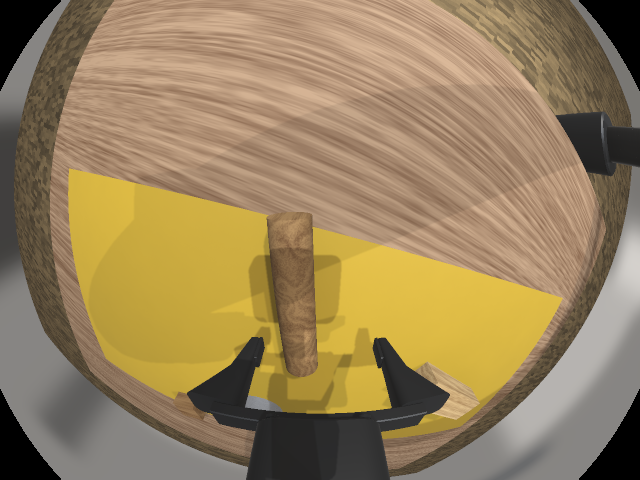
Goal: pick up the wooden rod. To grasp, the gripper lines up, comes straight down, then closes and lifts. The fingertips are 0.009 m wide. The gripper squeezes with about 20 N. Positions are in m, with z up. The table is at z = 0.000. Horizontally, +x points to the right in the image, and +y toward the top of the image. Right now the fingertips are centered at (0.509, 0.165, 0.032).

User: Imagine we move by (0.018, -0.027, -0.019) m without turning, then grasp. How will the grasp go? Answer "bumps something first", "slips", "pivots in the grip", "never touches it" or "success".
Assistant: bumps something first

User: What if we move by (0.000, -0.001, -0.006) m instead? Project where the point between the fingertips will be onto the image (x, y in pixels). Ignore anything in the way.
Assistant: (318, 339)

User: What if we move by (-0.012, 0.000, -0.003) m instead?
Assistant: (297, 341)

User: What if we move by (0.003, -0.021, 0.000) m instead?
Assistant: (323, 367)
